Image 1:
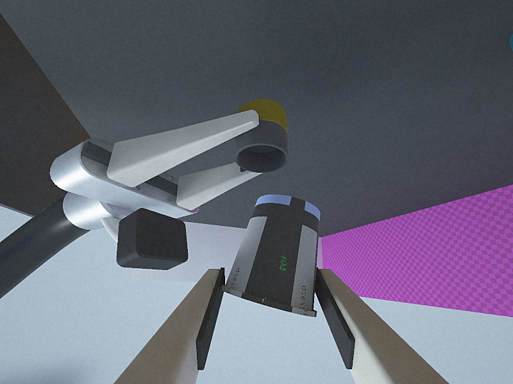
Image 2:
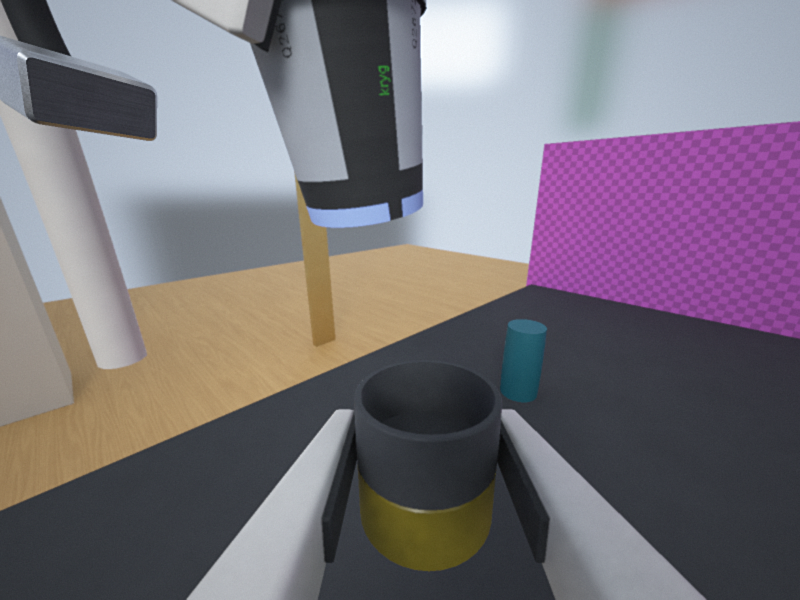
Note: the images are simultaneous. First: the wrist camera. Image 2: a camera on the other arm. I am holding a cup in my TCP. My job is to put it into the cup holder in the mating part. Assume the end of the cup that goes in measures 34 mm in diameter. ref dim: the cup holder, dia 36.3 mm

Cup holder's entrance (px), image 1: [261, 160]
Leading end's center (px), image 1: [287, 208]
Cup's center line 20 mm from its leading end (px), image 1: [279, 245]
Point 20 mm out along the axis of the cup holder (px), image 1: [261, 184]
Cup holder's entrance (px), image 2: [427, 391]
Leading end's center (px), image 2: [367, 210]
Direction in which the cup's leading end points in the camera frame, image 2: [0.12, 0.86, 0.49]
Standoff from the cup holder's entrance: 47.5 mm
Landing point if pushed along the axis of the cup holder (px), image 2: [372, 353]
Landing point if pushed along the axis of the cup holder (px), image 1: [284, 136]

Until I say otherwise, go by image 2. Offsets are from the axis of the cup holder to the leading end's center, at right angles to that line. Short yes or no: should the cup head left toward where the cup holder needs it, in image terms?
No

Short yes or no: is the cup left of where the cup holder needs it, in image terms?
Yes

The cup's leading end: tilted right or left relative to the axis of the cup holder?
Right

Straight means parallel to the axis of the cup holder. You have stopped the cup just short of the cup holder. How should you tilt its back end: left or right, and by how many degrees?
Right, 7°

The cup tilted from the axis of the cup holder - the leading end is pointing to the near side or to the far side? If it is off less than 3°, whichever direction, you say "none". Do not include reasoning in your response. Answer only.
Far side

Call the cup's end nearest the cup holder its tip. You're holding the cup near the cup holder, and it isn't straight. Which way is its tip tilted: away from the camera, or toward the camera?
away

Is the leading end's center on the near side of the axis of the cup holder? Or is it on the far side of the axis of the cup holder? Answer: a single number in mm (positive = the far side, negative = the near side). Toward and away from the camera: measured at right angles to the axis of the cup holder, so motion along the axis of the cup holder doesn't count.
25.3
